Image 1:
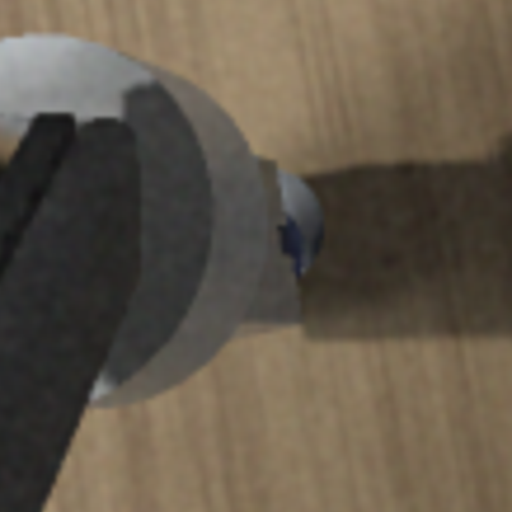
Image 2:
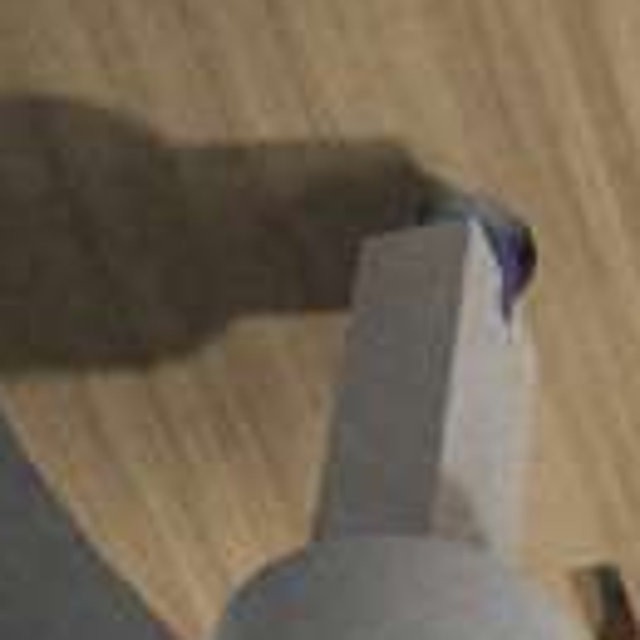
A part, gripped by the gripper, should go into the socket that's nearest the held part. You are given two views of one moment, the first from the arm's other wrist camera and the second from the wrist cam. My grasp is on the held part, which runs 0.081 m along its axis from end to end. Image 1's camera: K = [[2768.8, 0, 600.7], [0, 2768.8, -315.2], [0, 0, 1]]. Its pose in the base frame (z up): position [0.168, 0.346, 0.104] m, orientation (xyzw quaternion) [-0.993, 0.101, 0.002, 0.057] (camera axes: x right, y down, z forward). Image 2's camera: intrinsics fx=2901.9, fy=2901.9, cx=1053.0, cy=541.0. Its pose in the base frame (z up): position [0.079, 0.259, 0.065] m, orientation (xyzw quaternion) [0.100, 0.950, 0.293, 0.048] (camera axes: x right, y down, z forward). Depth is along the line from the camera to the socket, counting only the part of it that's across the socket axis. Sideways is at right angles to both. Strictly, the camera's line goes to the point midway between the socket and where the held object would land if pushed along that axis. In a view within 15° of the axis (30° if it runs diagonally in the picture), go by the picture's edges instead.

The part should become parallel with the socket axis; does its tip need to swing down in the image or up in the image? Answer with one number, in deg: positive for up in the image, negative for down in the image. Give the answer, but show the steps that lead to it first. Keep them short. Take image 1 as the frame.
Tip at (257, 254)
20 mm back along its center line: (182, 243)
If it were straight, that would be at (213, 283)
The difference has a component of 39.4 px up in the image
At about 16.16 px/mm, that's 39.4 / 16.16 = 2.4 mm
Its tail end leans asin(2.4 / 20) = 7° that way, so its tip points down in the image
Answer: +7
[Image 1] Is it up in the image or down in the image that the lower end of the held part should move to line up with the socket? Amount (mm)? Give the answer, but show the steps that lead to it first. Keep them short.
Tip at (257, 254), socket at (265, 228)
Gap along the axis ≈ 2.9 mm
Pushed straight in, it lands at (263, 250)
Its miss has a component of 22.9 px down in the image
Scale that way ≈ 14.29 px/mm
Offset = 22.9 / 14.29 = 1.6 mm
Answer: Up, 1.6 mm
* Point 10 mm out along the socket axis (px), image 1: (245, 240)
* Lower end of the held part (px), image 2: (458, 250)
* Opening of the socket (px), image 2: (469, 250)
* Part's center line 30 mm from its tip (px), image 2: (413, 573)
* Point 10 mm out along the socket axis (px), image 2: (437, 330)
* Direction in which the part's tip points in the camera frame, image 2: [-0.07, -0.66, 0.75]
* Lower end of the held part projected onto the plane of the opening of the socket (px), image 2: (467, 227)
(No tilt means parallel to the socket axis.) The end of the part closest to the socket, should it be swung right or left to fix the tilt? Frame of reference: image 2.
It should be swung right.
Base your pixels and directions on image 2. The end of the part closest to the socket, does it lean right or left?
It leans left.
